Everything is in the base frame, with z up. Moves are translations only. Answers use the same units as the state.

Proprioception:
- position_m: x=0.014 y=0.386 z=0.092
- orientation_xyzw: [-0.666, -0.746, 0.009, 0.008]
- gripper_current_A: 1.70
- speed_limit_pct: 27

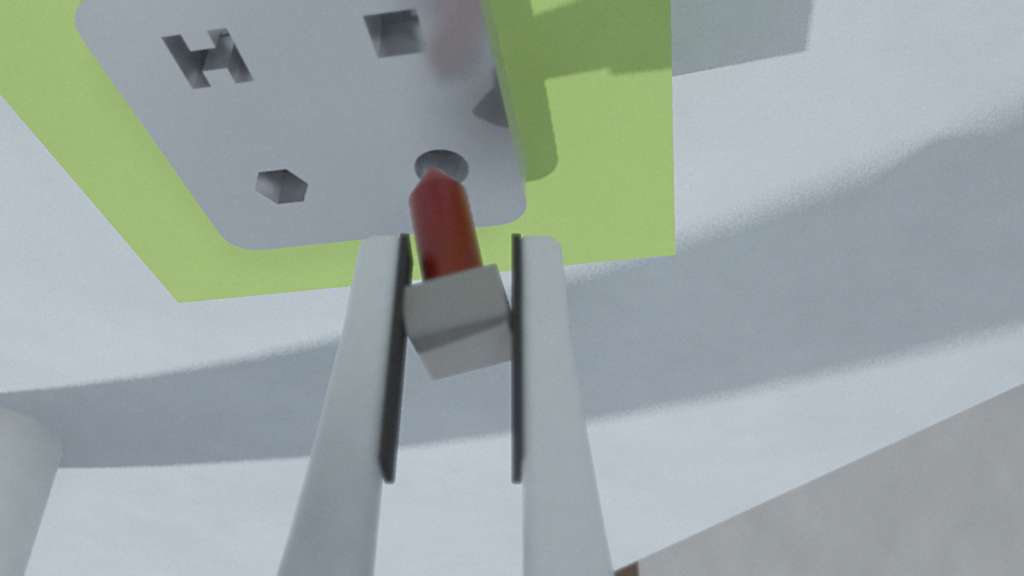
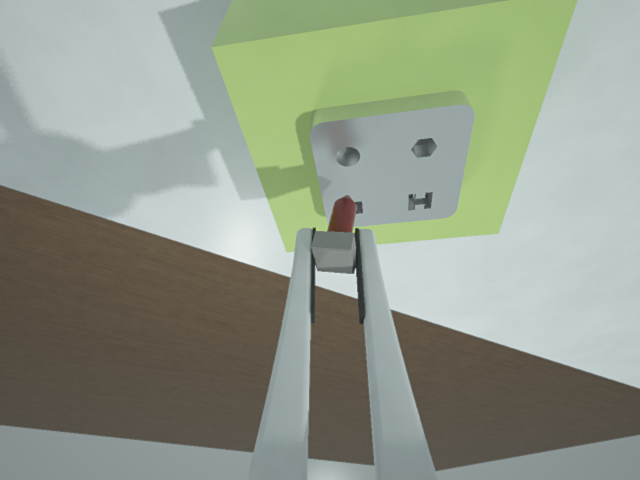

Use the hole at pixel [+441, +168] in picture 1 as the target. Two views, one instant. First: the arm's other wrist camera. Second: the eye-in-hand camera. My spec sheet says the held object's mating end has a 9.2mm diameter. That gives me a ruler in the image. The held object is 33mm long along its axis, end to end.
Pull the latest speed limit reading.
27%
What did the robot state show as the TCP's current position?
x=0.014 y=0.386 z=0.092
